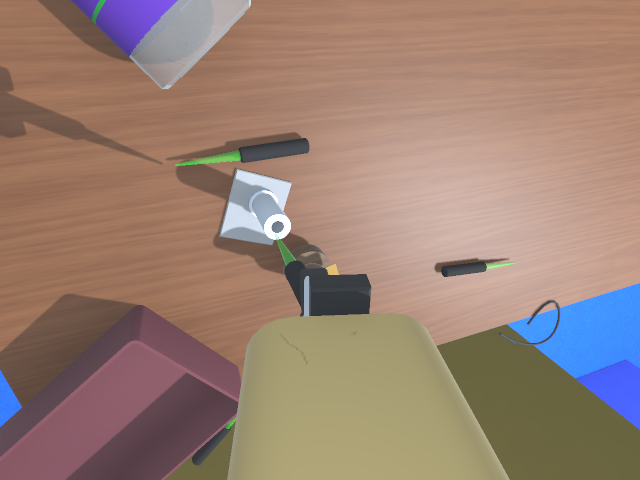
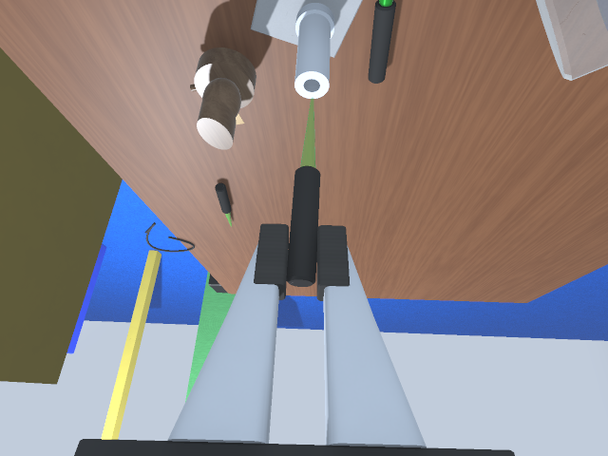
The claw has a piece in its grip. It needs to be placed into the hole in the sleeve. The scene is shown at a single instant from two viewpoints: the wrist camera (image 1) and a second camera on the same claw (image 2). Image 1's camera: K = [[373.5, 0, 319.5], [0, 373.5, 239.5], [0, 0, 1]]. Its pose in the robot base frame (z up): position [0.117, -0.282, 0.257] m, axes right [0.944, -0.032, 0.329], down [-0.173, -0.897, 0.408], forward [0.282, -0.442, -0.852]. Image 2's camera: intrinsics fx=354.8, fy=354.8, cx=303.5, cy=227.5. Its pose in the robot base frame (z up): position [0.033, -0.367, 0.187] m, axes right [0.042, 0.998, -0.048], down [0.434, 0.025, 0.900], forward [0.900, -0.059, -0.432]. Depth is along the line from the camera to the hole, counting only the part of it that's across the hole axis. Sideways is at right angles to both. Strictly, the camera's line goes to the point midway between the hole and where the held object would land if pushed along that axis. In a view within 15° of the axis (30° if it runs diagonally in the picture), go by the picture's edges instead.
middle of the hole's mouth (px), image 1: (277,227)
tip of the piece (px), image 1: (275,234)
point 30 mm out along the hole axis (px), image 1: (290,247)
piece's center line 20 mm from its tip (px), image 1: (284,250)
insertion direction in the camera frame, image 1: [-0.33, -0.41, 0.85]
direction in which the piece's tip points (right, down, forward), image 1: [-0.32, -0.42, 0.85]
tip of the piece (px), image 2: (312,98)
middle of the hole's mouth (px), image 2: (311,85)
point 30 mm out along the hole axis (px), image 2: (309,134)
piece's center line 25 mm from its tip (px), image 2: (309,141)
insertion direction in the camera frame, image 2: [0.05, -0.90, 0.43]
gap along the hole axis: 12 mm
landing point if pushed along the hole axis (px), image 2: (313,79)
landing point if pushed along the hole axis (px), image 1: (271,226)
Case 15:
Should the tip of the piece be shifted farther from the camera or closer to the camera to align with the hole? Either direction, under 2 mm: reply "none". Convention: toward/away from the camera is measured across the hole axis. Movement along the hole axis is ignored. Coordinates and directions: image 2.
farther
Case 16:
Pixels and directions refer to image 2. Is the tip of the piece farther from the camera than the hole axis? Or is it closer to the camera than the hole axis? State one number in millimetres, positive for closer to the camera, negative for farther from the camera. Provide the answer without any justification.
+4
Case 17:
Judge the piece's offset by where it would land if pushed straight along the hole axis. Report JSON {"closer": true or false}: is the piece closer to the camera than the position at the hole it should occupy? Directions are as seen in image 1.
{"closer": true}
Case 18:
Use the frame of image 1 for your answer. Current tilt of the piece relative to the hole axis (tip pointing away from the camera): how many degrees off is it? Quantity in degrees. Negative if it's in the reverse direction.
-0.3
